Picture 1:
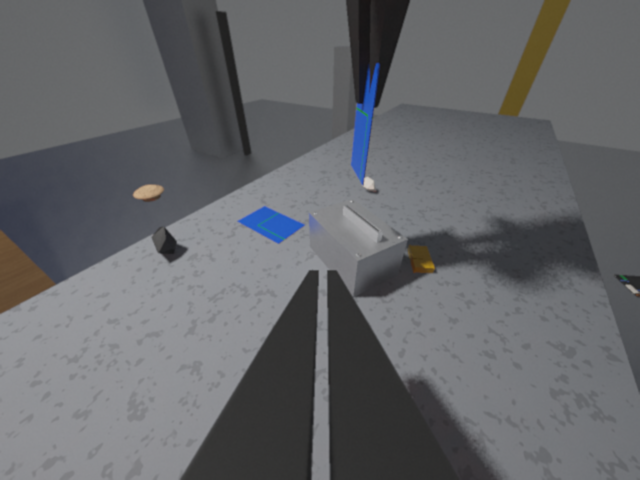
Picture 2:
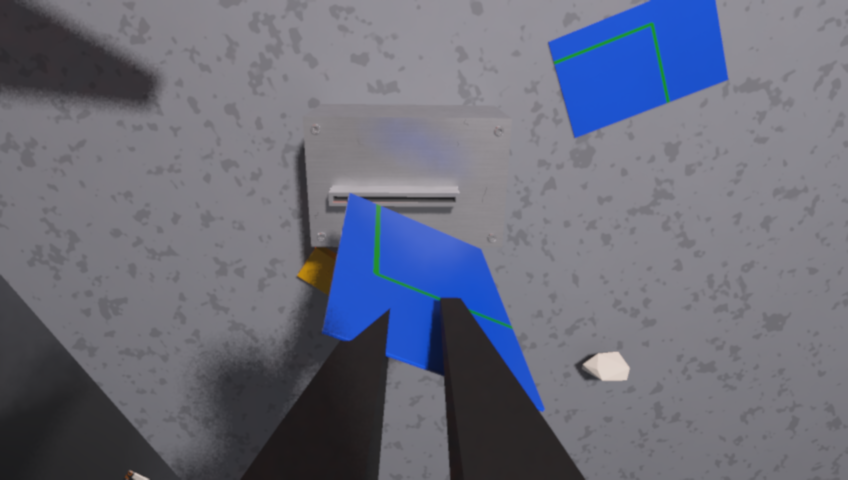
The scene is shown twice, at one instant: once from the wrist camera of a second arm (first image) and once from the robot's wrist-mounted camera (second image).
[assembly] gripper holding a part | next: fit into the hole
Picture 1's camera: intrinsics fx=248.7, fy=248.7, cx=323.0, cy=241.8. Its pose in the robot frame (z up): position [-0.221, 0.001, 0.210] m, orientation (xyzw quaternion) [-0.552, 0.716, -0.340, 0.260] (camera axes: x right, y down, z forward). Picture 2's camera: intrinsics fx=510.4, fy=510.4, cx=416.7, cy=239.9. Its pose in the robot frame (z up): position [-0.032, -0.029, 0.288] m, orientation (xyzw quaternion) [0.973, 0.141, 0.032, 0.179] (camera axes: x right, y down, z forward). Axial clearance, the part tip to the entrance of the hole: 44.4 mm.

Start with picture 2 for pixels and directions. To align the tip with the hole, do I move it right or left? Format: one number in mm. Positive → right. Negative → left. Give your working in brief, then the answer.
Tip at (417, 222), hole at (394, 199)
Gap along the axis ≈ 44.4 mm
Pushed straight in, it lands at (415, 190)
Its miss has a component of 21.2 px right
Scale that way ≈ 2.21 px/mm
Offset = 21.2 / 2.21 = 9.6 mm
=> -9.6
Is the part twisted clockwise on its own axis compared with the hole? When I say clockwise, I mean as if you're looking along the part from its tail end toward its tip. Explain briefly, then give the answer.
Across its tip, its midline runs from (352, 195) to (477, 248)
Matched to the hole, that would run from (347, 223) to (485, 221)
So it's rolled about 25° clockwise
=> Yes
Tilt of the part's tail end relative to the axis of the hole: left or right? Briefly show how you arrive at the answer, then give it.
Tip at (417, 222)
50 mm back along its center line: (427, 290)
If it were straight, that would be at (419, 280)
The difference has a component of 8.3 px right
At about 3.57 px/mm, that's 8.3 / 3.57 = 2.3 mm
Its tail end leans asin(2.3 / 50) = 3° that way, so its tip points left
=> Right
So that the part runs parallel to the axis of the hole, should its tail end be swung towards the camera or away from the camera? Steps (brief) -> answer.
If it were straight, the part would be seen about 19° from end-on
It's seen about 23° from end-on
Its tail end leans 23 - 19 = 4° away from the camera, so its tip points towards the camera
=> Towards
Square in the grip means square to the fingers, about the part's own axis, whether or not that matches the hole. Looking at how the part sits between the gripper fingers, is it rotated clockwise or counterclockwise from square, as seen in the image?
Clockwise
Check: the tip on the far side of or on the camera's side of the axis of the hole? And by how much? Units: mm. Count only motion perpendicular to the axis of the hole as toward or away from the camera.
Camera's side, 4.6 mm
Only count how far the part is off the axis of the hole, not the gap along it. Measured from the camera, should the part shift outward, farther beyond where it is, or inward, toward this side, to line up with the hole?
Outward
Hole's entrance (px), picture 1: (361, 217)
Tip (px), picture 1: (356, 174)
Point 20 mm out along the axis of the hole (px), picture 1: (363, 200)
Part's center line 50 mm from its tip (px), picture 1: (363, 116)
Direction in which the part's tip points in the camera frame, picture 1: [-0.03, 0.82, 0.58]
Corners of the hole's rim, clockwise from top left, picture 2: (332, 196), (455, 197), (455, 202), (332, 201)
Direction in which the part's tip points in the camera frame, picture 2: [-0.06, -0.41, 0.91]
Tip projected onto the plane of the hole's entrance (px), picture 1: (353, 214)
